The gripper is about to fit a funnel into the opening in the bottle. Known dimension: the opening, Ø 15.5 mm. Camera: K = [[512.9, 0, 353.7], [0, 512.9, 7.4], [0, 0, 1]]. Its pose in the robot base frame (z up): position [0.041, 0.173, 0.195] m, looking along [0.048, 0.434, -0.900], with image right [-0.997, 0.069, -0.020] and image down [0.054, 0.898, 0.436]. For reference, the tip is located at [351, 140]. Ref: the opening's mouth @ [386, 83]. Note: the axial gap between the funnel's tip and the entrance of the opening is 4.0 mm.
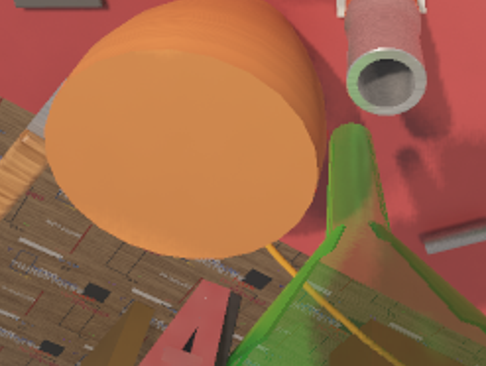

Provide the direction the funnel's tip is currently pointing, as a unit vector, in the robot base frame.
[0.08, 0.00, -1.00]
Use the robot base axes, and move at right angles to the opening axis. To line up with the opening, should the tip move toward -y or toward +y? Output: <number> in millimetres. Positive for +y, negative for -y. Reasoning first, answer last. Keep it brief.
Move to the right ≈ 9.6 mm, along [-1.00, 0.05, 0.00]
Move further from the camera ≈ -15.7 mm, along [0.05, 1.00, 0.00]
y: 9.6 × 0.05 + -15.7 × 1.0 = -15.2 mm
Answer: -15.2
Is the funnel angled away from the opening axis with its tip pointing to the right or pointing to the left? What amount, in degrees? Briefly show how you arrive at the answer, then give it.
Tip at [351, 140]
50 mm back along its center line: [365, 320]
If it were straight, that would be at [344, 321]
The difference has a component of 20.6 px to the right
At about 5.42 px/mm, that's 20.6 / 5.42 = 3.8 mm
Its tail end leans asin(3.8 / 50) = 4° that way, so its tip points to the left
Answer: Left, 4 deg
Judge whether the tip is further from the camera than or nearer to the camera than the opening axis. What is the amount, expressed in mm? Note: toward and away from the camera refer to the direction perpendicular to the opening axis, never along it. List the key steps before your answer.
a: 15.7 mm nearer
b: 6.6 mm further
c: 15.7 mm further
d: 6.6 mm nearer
Tip at [351, 140], opening at [386, 83]
Gap along the axis ≈ 4.0 mm
Pushed straight in, it lands at [351, 130]
Its miss has a component of 47.0 px further from the camera
Scale that way ≈ 2.99 px/mm
Offset = 47.0 / 2.99 = 15.7 mm
Answer: c
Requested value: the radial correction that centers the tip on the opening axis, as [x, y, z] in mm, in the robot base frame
[-10.4, -15.2, 0.0]
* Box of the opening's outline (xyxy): [357, 58, 415, 107]
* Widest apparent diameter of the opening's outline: 58 px
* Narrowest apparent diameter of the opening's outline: 48 px
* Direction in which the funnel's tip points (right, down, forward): [-0.06, -0.43, 0.90]
